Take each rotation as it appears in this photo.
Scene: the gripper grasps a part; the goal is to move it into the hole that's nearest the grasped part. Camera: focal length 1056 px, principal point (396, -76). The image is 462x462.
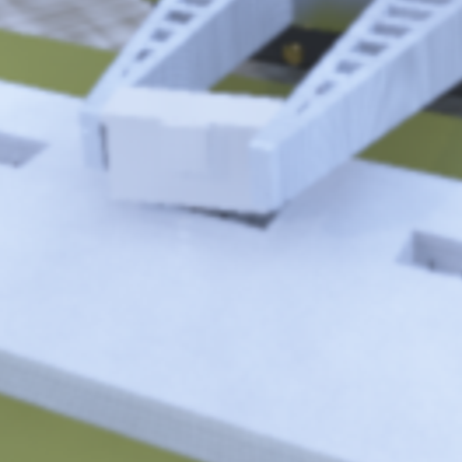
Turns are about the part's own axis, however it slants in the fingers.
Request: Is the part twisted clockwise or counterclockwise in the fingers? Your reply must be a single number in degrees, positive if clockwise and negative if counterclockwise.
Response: -15.4
